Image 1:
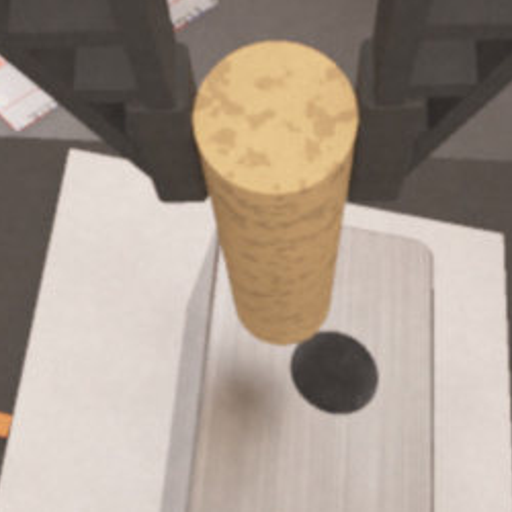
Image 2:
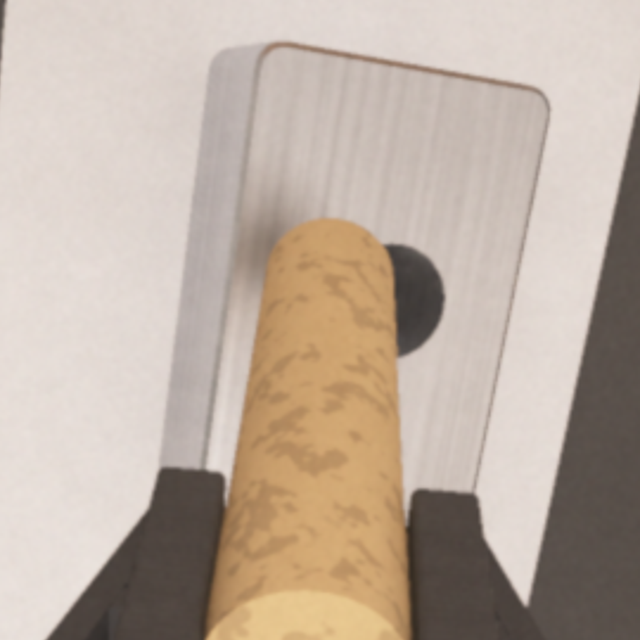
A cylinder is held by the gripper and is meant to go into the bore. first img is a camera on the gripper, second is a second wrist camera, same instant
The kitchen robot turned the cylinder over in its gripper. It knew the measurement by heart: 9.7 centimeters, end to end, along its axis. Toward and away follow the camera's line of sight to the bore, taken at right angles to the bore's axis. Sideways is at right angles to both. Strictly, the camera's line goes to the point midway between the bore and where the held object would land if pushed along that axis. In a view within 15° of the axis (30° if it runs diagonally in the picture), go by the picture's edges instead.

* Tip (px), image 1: (282, 298)
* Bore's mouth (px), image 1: (334, 371)
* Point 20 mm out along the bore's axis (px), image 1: (361, 332)
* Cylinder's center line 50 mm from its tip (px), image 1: (279, 227)
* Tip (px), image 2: (329, 279)
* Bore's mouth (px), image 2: (390, 302)
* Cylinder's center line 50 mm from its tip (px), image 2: (320, 434)
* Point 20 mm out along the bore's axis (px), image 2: (426, 322)
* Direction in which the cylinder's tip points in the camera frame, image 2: [0.04, -0.54, 0.84]
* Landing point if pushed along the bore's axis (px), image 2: (300, 262)
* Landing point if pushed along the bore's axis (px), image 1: (260, 339)

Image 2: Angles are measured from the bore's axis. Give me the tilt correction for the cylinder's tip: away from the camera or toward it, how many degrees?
Toward the camera, 6.8°

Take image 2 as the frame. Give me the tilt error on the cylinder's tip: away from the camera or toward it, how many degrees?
Away from the camera, 6.8°

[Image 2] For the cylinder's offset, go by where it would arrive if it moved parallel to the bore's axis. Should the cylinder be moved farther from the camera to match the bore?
Yes

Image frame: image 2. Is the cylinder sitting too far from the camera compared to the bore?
No

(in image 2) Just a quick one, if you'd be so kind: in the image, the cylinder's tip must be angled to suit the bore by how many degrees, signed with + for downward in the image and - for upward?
+19.9°

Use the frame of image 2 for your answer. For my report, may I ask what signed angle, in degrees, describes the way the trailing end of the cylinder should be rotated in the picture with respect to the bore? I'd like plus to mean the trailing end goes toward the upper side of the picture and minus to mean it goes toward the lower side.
+19.9°
